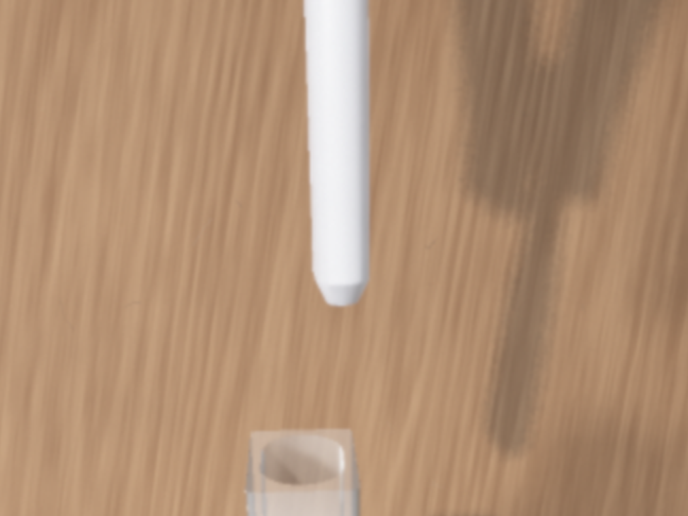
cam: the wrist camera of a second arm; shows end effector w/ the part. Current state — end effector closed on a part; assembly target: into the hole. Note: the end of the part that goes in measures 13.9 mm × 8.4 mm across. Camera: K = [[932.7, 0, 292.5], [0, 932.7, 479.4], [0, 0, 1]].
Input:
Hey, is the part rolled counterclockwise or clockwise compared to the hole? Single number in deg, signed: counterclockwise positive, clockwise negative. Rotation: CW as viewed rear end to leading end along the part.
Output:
2
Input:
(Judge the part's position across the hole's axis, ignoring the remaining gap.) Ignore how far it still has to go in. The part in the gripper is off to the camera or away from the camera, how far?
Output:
Away from the camera, 9.7 mm.
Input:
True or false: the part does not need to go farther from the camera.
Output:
True
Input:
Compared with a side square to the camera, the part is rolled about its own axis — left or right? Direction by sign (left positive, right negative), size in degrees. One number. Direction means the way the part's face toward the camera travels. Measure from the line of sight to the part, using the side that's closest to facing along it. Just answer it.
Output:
-5
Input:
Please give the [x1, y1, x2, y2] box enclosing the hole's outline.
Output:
[260, 434, 344, 485]
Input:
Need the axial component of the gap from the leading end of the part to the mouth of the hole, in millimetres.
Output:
23.5
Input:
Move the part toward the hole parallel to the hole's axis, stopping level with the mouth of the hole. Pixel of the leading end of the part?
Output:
(342, 433)
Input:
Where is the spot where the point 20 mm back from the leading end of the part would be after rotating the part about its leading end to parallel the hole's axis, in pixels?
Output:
(340, 166)
